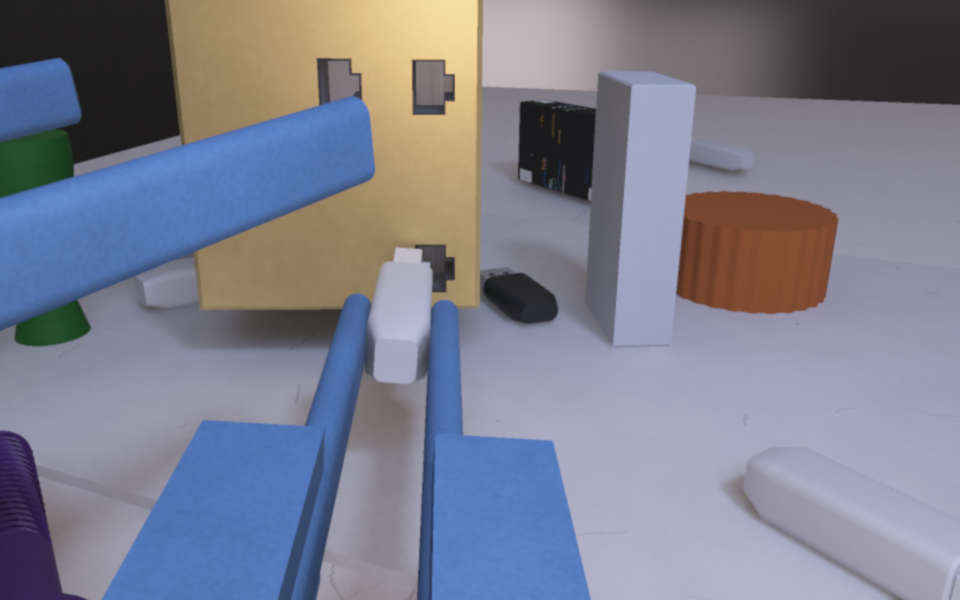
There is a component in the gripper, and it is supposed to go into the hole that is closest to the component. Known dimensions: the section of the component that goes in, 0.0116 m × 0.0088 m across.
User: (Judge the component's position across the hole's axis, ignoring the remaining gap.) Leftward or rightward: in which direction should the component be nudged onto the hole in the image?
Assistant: Rightward

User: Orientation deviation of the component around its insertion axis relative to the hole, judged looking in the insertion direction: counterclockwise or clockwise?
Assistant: clockwise

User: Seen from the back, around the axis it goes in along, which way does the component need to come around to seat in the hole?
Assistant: Counterclockwise

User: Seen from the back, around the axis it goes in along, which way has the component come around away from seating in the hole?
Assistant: Clockwise
